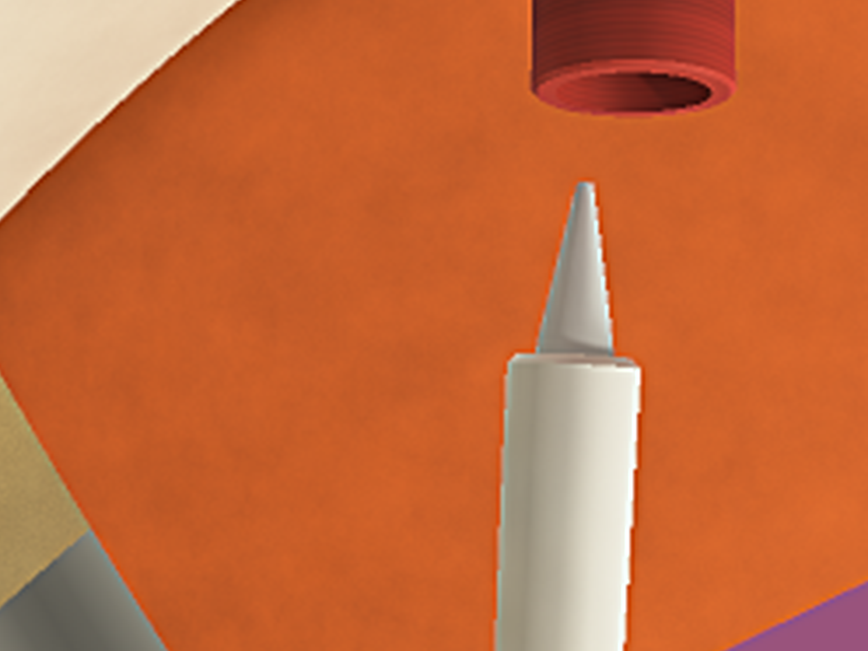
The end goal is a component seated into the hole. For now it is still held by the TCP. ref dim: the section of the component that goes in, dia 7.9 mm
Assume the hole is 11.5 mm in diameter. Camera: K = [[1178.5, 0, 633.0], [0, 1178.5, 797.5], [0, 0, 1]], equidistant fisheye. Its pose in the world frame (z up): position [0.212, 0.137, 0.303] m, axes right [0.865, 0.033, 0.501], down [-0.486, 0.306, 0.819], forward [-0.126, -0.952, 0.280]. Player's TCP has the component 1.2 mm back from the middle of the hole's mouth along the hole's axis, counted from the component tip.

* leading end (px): [585, 184]
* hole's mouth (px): [633, 93]
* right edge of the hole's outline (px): [711, 94]
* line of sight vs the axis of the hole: 74 degrees
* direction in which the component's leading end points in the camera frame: [0.06, -0.94, -0.33]
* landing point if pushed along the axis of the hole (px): [585, 172]
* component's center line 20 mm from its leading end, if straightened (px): [585, 380]

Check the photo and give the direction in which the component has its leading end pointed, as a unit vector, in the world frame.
[0.55, 0.03, -0.83]

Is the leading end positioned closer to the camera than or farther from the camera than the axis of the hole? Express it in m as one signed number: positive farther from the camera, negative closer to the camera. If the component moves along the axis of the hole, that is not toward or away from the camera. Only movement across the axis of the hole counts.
0.029

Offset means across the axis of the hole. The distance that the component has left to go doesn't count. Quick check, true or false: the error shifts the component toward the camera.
False

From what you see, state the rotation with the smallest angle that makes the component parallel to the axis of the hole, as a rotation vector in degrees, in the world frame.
[-1, 3, 0]

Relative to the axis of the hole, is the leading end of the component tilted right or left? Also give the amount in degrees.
3 degrees right

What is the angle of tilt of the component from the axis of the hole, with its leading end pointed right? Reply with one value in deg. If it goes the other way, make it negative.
3
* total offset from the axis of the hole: 0.030 m
